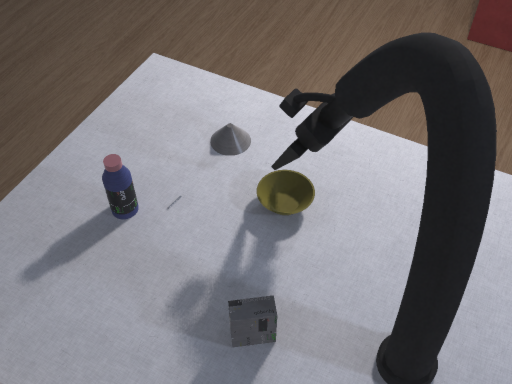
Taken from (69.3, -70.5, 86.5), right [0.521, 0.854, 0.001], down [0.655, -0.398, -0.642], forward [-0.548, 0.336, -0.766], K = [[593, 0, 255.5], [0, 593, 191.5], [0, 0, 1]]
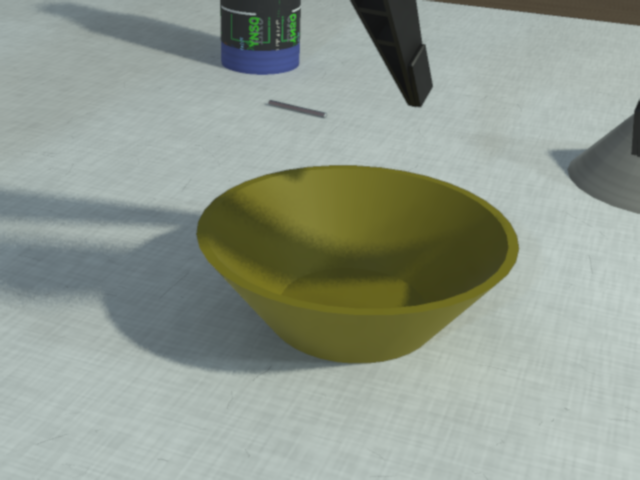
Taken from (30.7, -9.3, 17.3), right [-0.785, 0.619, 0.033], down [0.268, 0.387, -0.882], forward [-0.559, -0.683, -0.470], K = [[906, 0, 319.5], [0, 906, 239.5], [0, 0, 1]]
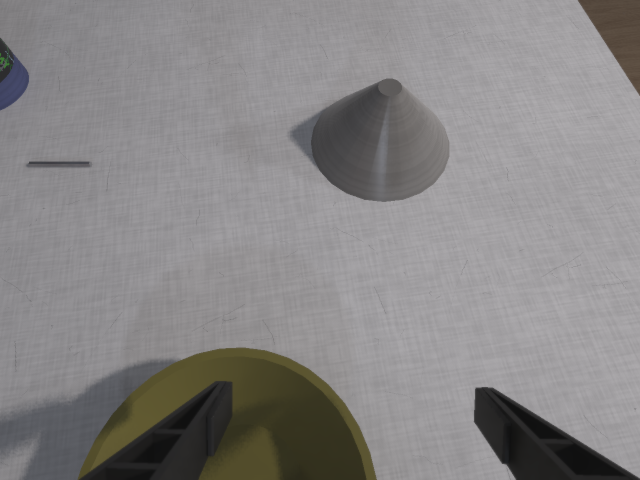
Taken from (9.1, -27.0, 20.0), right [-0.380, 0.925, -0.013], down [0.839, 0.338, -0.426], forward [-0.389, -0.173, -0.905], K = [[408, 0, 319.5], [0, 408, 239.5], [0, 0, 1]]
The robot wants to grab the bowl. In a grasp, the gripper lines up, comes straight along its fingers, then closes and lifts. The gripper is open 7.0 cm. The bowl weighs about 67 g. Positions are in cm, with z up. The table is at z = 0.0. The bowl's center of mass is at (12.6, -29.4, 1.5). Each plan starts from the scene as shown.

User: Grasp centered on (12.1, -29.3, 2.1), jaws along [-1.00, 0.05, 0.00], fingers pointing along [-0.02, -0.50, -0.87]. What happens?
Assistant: A finger hits the bowl on the way in.

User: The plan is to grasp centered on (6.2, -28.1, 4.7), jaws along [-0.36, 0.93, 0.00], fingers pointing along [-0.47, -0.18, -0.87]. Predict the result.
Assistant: The fingers miss it, and close on air.
